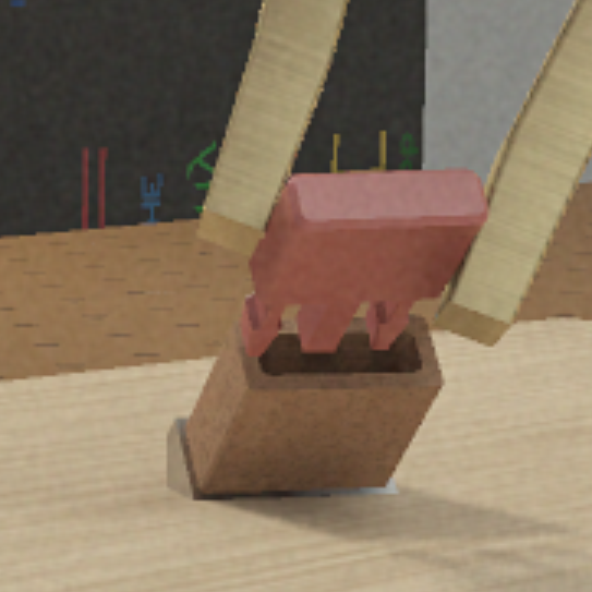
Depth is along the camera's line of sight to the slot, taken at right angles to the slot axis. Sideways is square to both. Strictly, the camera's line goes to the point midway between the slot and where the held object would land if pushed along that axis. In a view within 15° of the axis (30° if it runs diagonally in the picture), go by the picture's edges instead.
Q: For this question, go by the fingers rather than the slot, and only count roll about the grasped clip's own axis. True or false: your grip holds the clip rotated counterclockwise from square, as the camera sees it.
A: True
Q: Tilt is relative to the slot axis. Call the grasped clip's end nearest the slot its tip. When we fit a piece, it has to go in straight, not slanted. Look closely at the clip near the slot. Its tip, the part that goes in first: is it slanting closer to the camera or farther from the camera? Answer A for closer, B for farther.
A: B
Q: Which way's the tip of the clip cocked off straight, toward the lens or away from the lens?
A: Away
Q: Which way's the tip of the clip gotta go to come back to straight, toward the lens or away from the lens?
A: Toward
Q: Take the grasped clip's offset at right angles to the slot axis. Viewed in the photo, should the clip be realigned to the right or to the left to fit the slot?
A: Right
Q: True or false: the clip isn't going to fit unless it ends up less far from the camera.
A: False
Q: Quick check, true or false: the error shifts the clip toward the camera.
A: True
